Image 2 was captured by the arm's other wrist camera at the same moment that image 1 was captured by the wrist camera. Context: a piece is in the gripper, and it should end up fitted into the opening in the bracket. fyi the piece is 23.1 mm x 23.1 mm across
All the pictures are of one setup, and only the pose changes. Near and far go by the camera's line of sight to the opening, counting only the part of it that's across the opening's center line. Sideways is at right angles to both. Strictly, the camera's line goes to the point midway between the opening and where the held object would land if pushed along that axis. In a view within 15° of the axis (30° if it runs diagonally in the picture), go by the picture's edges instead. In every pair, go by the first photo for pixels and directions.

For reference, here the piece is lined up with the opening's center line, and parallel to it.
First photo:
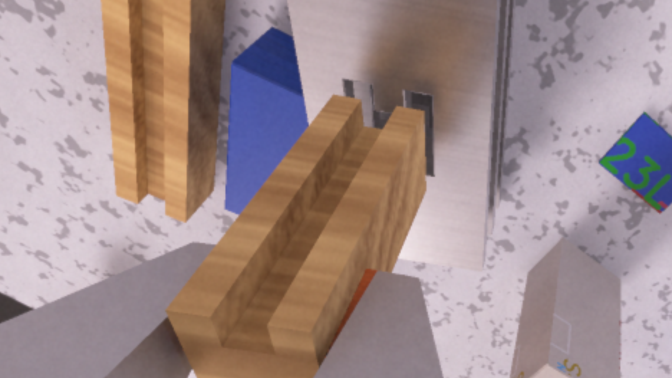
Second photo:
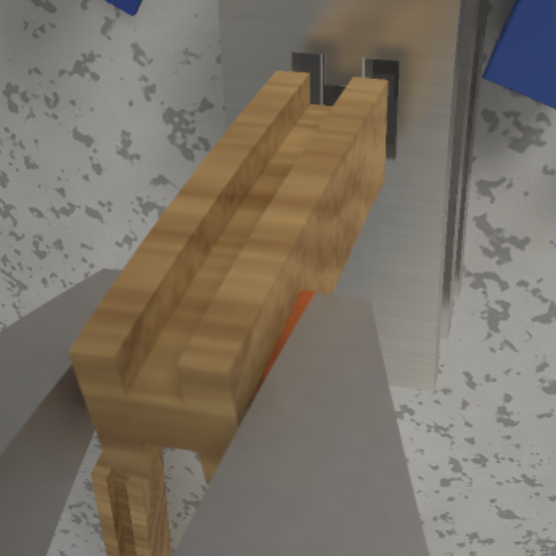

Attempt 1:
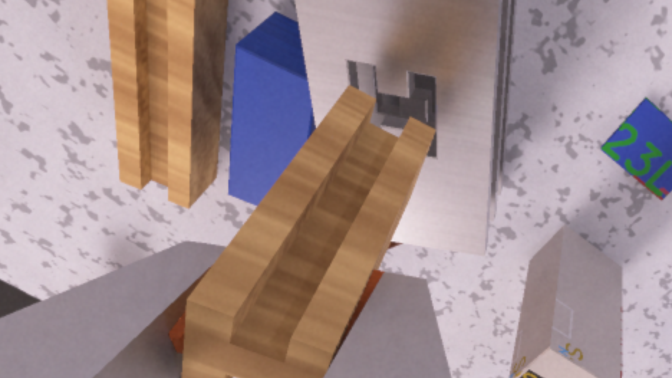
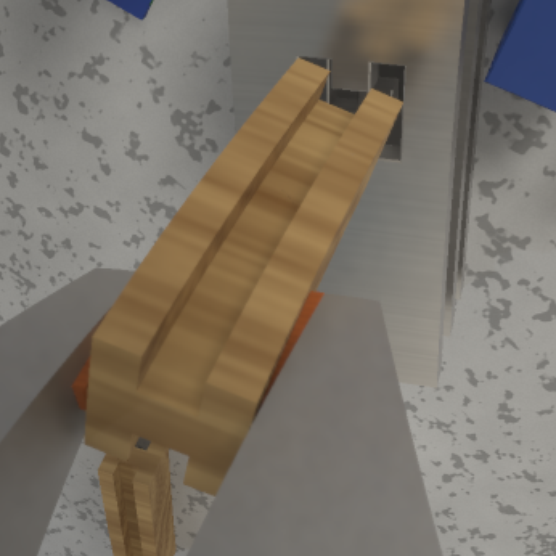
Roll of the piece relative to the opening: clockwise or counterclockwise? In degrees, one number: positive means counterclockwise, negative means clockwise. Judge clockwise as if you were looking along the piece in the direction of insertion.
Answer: -19

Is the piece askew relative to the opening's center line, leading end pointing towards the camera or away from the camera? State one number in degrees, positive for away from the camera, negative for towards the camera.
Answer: 0

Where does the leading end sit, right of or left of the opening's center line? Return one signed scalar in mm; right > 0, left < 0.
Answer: 1.4

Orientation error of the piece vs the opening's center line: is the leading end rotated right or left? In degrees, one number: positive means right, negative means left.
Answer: 0

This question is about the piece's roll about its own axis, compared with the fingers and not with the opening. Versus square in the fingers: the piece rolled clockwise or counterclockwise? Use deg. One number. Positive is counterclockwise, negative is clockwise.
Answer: -19

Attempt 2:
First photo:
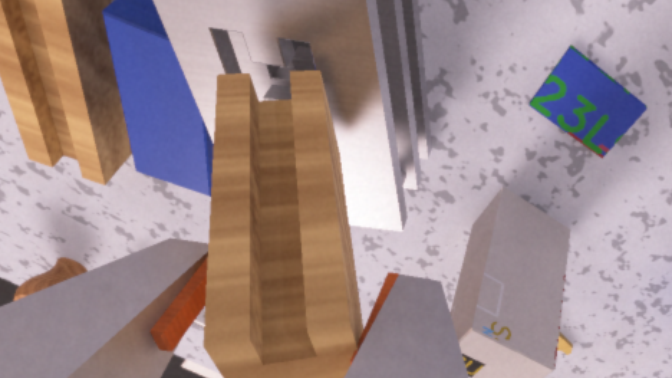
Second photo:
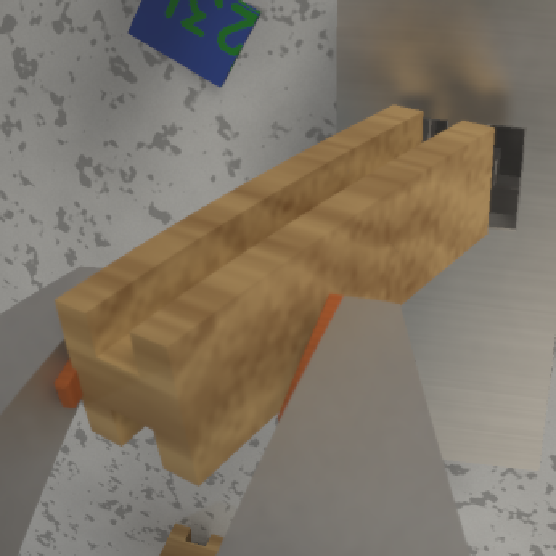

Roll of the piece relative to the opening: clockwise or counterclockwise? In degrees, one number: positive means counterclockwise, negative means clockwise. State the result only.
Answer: 0

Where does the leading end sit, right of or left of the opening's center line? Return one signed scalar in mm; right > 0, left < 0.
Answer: 5.7

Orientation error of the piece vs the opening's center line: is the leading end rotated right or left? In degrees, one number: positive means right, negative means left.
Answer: -16

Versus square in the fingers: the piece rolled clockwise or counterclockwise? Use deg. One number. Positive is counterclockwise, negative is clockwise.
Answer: 3

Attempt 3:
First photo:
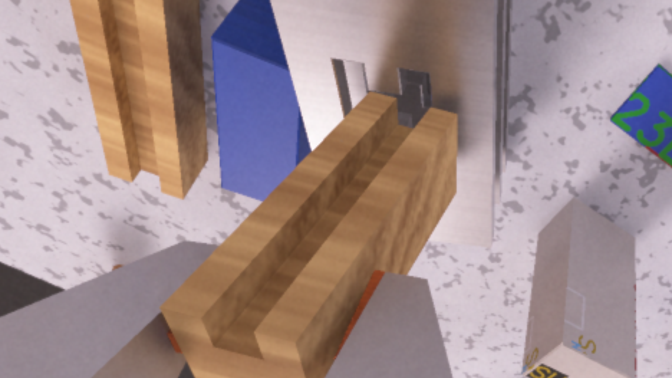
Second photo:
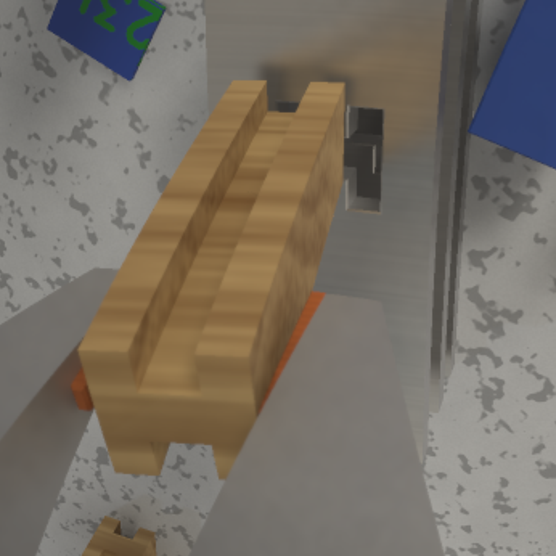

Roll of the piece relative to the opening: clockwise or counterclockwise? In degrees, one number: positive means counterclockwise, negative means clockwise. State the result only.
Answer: -2

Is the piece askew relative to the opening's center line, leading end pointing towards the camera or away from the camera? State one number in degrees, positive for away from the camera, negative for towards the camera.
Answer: 2

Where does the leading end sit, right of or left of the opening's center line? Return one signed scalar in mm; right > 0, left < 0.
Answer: 9.4

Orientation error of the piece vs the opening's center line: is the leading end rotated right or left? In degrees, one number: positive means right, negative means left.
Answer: 11

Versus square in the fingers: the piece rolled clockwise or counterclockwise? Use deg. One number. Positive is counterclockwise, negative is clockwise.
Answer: 0

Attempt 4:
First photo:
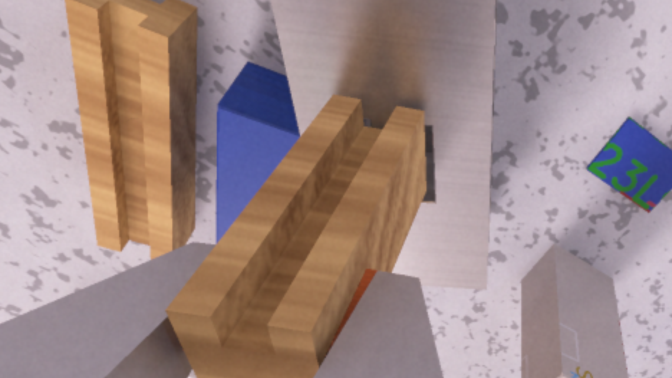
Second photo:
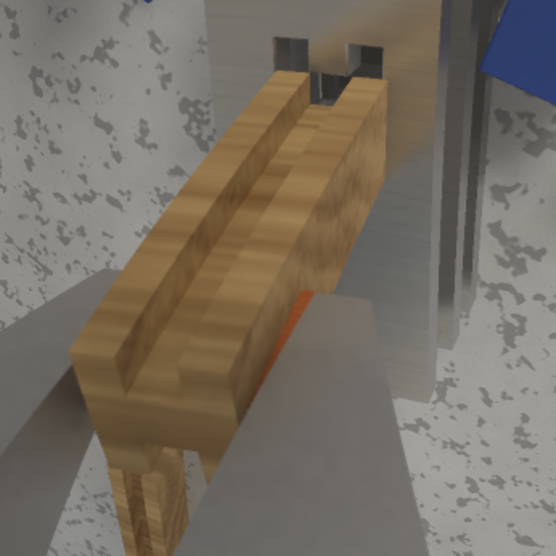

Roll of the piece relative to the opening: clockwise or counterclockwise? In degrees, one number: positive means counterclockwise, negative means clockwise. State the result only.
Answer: -1

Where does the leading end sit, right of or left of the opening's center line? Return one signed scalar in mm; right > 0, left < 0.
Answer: -3.3

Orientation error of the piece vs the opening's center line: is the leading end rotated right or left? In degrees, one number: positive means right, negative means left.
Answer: 7

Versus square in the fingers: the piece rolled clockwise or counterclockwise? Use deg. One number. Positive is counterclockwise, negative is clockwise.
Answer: 0

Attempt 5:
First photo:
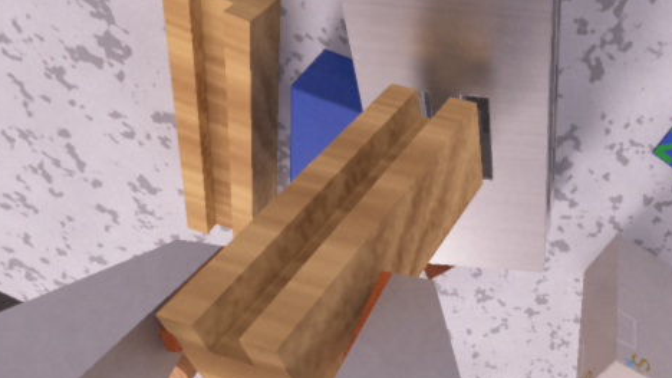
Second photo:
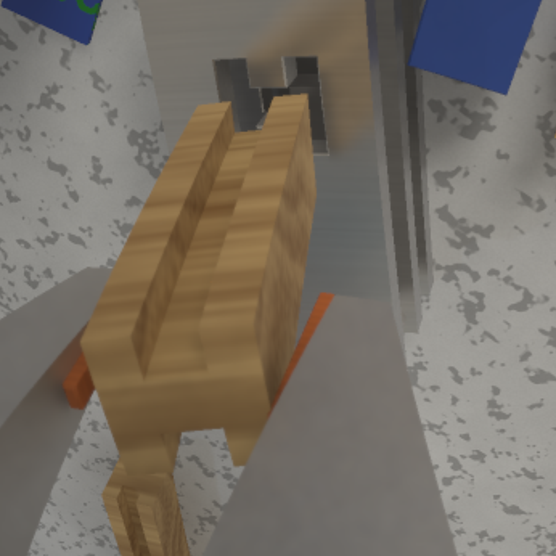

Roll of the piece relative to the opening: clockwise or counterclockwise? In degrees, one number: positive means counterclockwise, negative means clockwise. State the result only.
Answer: -1

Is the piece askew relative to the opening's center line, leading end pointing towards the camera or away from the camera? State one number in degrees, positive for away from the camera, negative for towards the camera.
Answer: -11

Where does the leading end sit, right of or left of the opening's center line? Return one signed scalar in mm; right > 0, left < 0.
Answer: -2.4

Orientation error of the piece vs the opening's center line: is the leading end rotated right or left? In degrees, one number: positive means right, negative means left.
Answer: 10

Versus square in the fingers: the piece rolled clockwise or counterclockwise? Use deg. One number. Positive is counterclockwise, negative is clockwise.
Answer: 6
